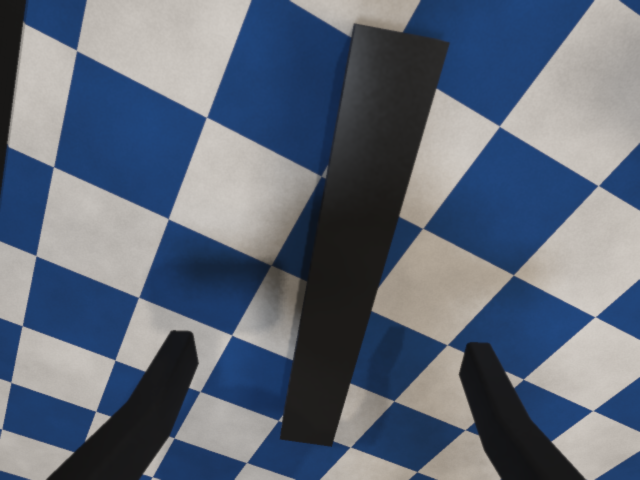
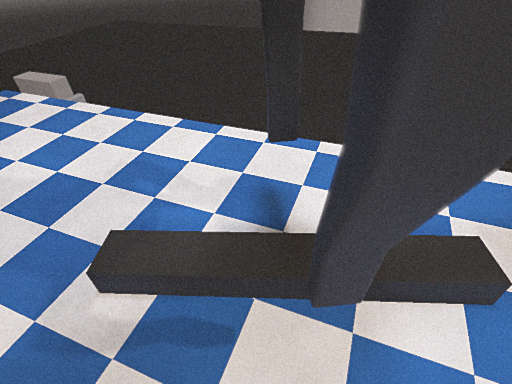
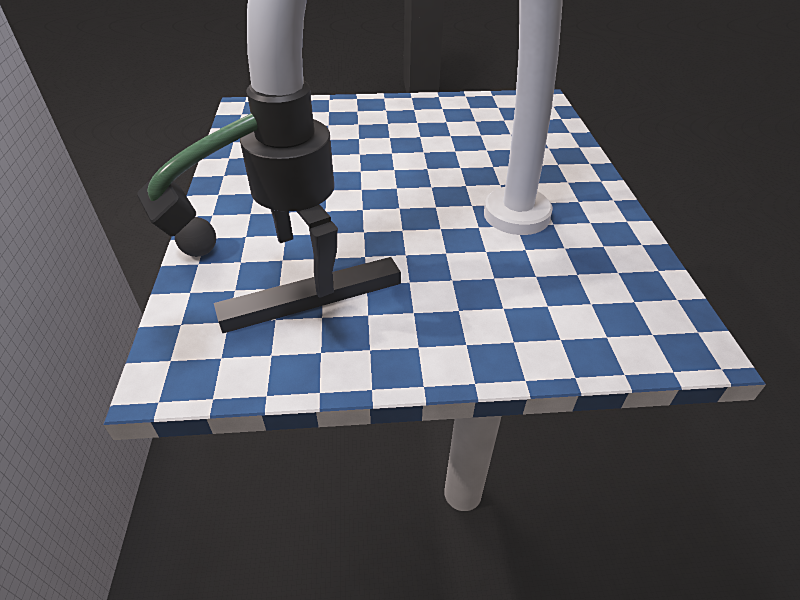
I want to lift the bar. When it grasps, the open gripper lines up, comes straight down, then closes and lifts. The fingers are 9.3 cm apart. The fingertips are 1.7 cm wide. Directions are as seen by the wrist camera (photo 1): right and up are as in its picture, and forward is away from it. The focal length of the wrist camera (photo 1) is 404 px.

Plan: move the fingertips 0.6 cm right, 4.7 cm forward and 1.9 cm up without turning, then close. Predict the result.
It's held firmly, and lifts cleanly.
